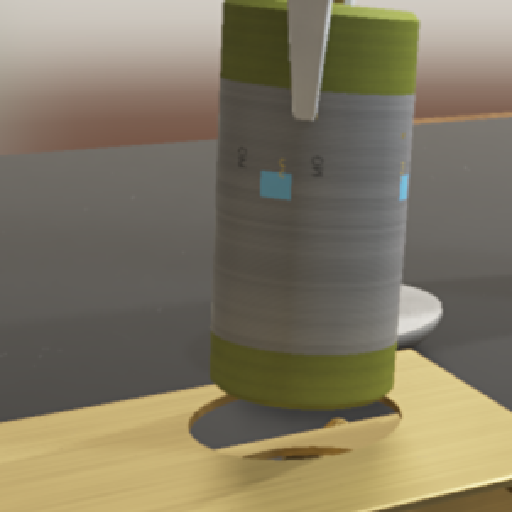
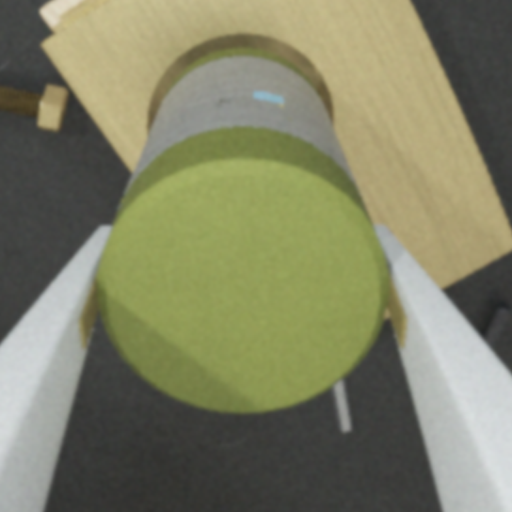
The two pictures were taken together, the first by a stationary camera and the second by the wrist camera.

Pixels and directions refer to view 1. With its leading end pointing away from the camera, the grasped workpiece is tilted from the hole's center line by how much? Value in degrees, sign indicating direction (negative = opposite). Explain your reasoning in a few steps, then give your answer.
Leading end at [302, 385]
50 mm back along its center line: [311, 209]
If it were straight, that would be at [292, 211]
The difference has a component of 3.4 px away from the camera
At about 0.85 px/mm, that's 3.4 / 0.85 = 4.0 mm
Its rear end leans asin(4.0 / 50) = 5° that way, so its leading end points towards the camera
So: -5

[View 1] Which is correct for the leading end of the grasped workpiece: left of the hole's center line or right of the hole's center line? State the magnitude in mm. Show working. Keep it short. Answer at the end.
Leading end at [302, 385], hole at [296, 418]
Gap along the axis ≈ 9.6 mm
Pushed straight in, it lands at [303, 417]
Its miss has a component of 8.0 px right
Scale that way ≈ 3.55 px/mm
Offset = 8.0 / 3.55 = 2.3 mm
So: right, 2.3 mm

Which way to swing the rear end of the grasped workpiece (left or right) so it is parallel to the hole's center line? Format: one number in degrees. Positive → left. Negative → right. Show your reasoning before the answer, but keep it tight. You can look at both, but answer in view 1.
Leading end at [302, 385]
50 mm back along its center line: [311, 209]
If it were straight, that would be at [292, 211]
The difference has a component of 19.3 px right
At about 3.72 px/mm, that's 19.3 / 3.72 = 5.2 mm
Its rear end leans asin(5.2 / 50) = 6° that way, so its leading end points left
So: 6
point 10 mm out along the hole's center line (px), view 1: [294, 385]
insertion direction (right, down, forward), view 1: [0.00, 0.93, 0.36]
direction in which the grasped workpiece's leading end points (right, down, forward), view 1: [-0.09, 0.96, 0.27]
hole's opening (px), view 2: [241, 124]
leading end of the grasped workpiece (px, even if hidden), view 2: [242, 129]
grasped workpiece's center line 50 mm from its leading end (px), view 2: [242, 189]
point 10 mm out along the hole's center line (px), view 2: [244, 136]
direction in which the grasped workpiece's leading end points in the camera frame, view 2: [0.02, -0.38, 0.93]
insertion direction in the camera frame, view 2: [-0.08, -0.46, 0.89]
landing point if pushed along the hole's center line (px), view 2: [239, 118]
